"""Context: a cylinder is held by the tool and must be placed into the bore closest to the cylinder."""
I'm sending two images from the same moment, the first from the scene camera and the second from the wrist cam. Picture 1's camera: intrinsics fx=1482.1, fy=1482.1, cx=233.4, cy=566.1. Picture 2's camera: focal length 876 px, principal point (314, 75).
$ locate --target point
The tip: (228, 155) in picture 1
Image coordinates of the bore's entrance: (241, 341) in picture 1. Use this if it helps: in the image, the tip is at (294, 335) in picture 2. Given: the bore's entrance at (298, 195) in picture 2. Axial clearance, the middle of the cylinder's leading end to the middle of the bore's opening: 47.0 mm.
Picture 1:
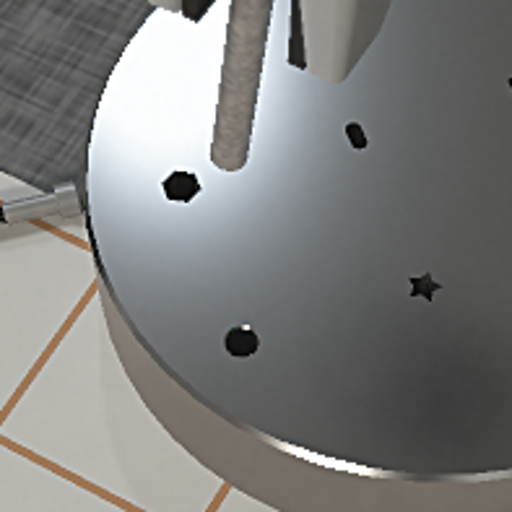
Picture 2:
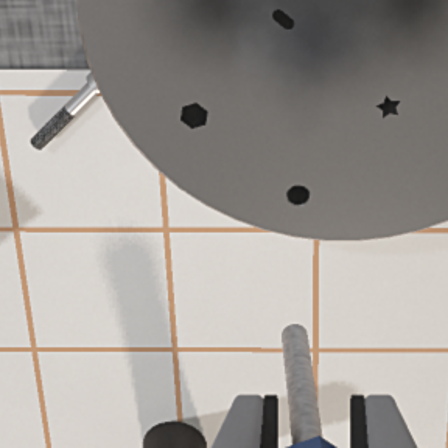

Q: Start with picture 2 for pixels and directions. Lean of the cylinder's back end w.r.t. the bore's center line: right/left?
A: Right
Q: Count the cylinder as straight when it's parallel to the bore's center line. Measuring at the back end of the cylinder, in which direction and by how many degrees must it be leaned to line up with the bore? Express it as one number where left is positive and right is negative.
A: +5°
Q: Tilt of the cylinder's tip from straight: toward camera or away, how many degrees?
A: Away, 5°
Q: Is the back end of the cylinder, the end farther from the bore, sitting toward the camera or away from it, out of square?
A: Toward the camera
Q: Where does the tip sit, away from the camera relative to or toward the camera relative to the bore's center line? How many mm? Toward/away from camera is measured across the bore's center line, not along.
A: Away, 1 mm
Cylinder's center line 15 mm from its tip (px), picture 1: (241, 71)
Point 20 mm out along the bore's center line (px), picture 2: (296, 244)
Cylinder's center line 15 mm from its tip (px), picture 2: (301, 388)
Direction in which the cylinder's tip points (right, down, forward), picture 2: [-0.09, -0.30, 0.95]
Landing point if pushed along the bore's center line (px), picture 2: (298, 201)
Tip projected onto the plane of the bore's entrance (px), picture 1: (236, 349)
